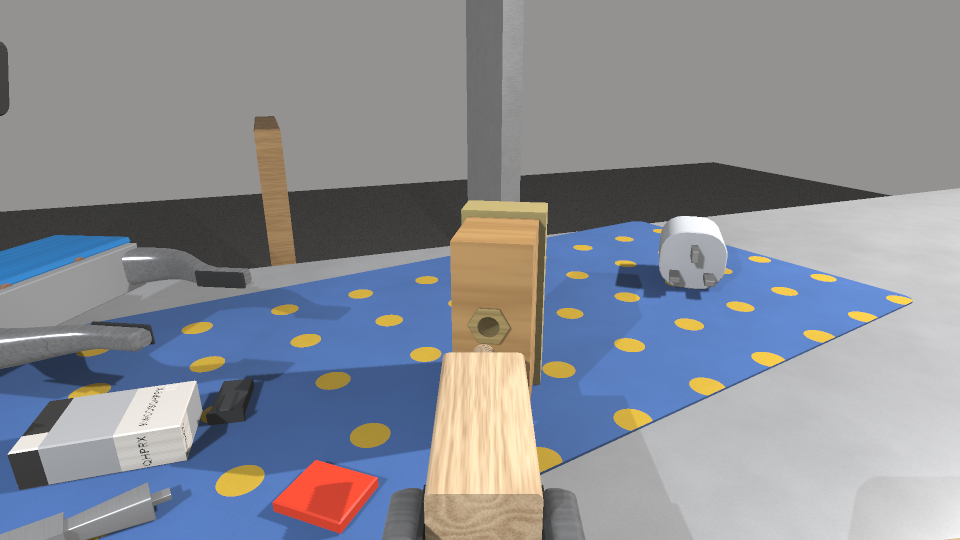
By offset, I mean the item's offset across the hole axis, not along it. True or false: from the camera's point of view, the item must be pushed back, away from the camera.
True
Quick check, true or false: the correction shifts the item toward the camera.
False
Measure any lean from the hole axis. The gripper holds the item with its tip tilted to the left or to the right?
The tip is tilted to the left.
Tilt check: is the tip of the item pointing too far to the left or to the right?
left
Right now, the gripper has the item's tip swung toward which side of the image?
Left
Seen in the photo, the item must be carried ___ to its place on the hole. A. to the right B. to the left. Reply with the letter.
B
